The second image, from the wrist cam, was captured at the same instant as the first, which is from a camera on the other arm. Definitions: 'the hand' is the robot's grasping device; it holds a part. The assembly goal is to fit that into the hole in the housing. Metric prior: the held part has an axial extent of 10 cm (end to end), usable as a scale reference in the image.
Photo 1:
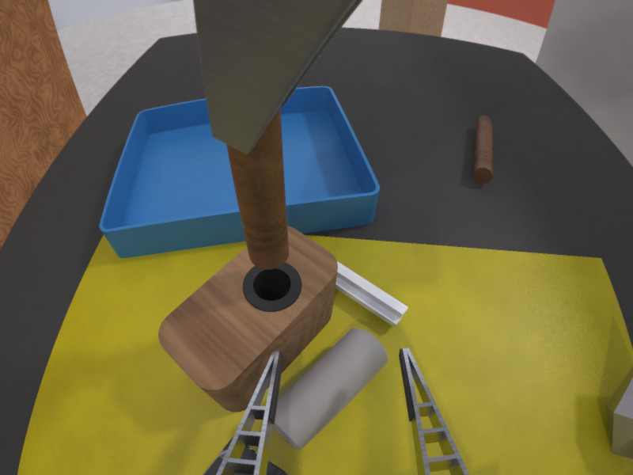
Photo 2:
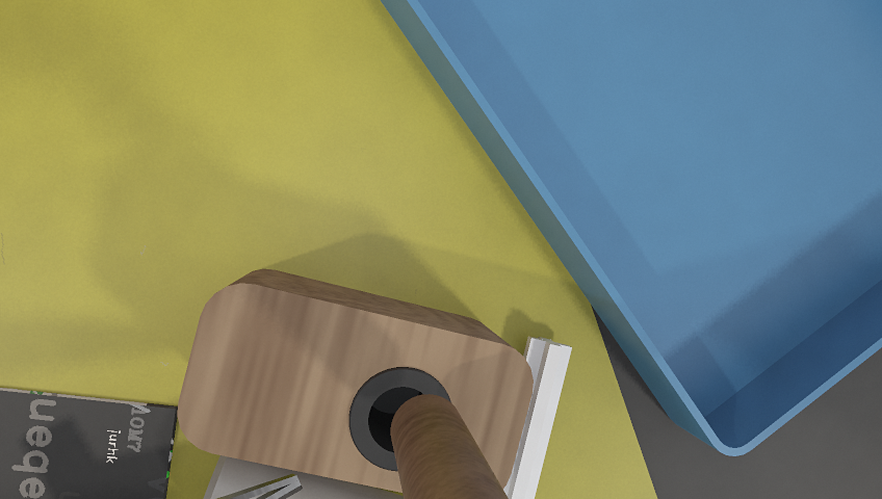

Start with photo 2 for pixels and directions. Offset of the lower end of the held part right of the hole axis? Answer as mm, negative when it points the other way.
5
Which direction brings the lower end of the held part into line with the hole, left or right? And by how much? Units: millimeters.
5 mm left
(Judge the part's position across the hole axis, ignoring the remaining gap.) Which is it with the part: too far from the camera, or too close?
Too close to the camera, 1 mm.
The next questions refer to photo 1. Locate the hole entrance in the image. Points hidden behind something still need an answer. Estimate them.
[271, 284]
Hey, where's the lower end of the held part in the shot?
[269, 252]
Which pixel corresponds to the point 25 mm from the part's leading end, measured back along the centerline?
[263, 212]
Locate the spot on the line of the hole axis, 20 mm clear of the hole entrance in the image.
[267, 258]
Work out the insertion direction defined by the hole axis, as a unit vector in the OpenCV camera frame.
[-0.02, 0.63, 0.78]
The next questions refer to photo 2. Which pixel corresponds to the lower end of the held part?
[426, 430]
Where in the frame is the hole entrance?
[401, 420]
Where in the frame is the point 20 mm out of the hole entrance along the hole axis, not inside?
[408, 444]
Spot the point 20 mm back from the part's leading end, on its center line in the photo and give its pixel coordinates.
[437, 458]
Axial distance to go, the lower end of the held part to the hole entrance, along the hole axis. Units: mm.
17 mm
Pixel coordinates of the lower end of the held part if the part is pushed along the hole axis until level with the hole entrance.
[419, 410]
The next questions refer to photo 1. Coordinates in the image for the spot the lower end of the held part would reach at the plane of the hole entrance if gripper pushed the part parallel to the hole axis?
[272, 274]
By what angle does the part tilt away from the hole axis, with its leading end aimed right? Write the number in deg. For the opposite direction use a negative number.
0
